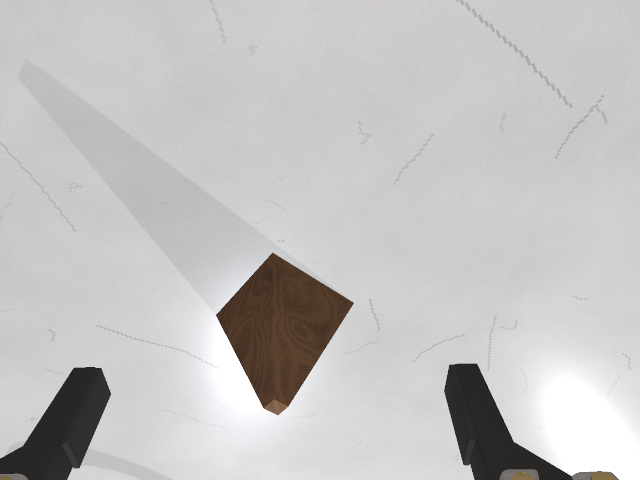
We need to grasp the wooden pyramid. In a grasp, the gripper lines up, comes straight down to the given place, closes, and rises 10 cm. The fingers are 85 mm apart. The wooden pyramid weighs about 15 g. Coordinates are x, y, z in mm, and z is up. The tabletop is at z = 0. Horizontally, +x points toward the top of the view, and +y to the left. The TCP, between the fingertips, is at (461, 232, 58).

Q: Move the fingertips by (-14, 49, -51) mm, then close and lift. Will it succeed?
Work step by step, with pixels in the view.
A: Open fingertips: (29, 292) and (270, 290)
Their height above the table: 7 mm
Way in: a finger hits the wooden pyramid at (273, 350).
Answer: No

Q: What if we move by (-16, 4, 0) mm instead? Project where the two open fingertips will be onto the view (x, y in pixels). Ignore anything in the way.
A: (104, 419) and (421, 416)

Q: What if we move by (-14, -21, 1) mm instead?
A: (199, 418) and (520, 415)

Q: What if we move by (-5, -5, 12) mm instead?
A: (114, 434) and (473, 431)
